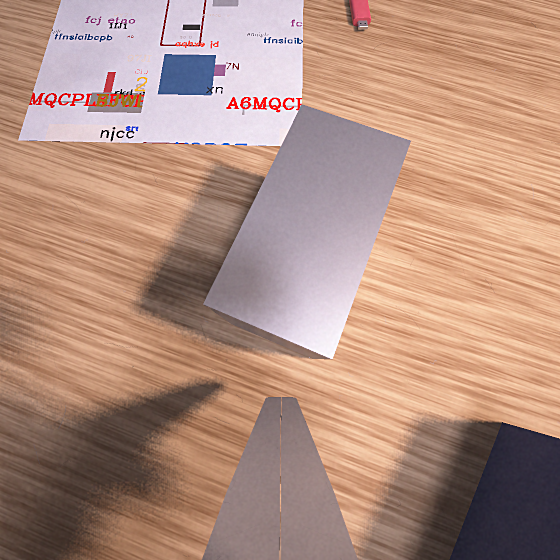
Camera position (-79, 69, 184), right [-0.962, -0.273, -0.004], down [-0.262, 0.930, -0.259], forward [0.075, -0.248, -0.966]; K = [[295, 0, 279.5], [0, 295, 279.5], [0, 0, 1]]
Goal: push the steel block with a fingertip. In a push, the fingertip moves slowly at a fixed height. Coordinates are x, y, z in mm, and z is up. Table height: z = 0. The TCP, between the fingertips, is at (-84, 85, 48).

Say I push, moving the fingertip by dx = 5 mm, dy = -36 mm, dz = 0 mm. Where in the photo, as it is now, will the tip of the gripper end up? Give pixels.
(292, 317)

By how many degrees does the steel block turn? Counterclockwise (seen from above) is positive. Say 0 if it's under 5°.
0
